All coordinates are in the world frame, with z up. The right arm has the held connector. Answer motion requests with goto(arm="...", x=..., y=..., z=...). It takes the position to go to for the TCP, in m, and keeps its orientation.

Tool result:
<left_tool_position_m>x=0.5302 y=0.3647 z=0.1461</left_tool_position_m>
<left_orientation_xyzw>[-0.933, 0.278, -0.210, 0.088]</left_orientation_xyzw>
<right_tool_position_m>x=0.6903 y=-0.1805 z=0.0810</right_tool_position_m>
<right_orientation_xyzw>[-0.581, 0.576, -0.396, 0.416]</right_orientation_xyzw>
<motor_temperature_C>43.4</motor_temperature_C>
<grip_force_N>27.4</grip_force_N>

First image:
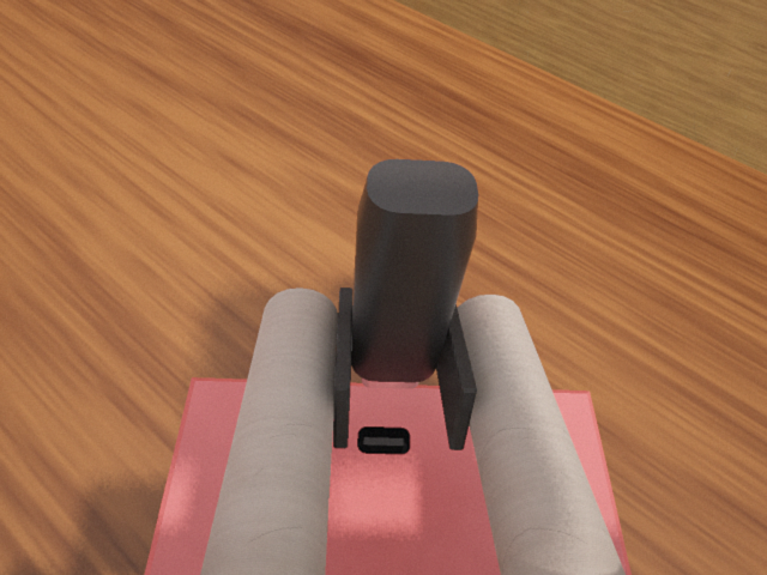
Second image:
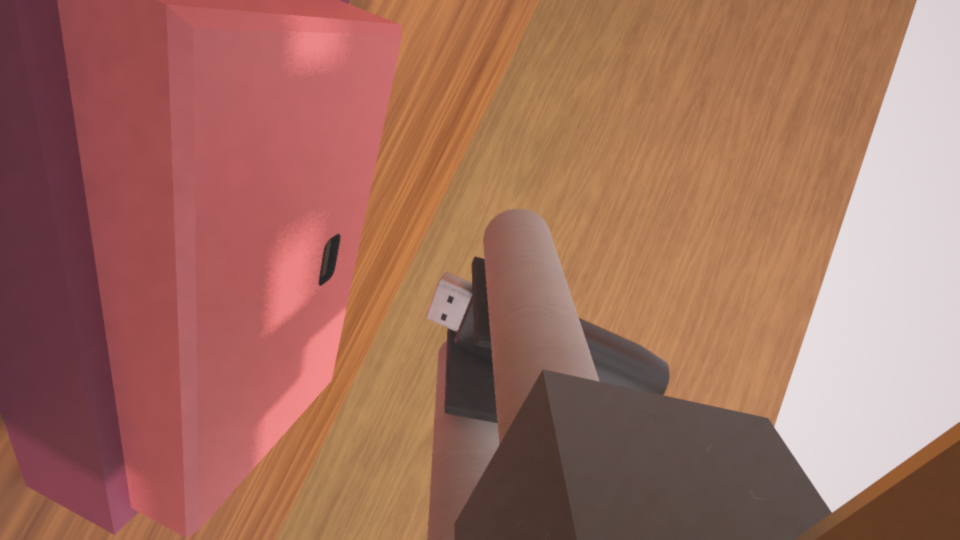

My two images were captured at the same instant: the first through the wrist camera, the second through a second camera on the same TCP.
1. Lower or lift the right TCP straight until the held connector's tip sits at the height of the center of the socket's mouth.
goto(arm="right", x=0.6903, y=-0.1805, z=0.0582)
